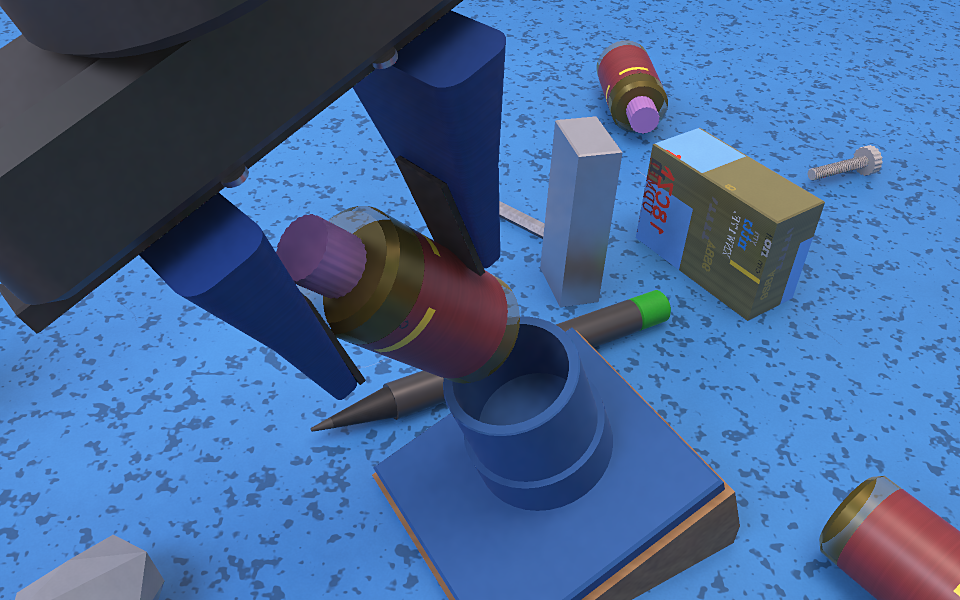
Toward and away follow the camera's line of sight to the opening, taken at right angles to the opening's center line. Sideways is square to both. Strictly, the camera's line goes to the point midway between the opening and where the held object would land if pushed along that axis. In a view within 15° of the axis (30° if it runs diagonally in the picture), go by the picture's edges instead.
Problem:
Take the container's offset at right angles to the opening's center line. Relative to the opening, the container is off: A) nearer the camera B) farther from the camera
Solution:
B
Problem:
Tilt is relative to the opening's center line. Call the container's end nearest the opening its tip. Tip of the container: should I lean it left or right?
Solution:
Left.
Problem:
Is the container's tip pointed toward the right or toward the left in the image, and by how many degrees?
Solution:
Toward the right, 22.5°
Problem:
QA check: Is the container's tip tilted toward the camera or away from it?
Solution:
The tip is tilted 9.1° away from the camera.
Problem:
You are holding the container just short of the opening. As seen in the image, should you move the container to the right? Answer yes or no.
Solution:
Yes
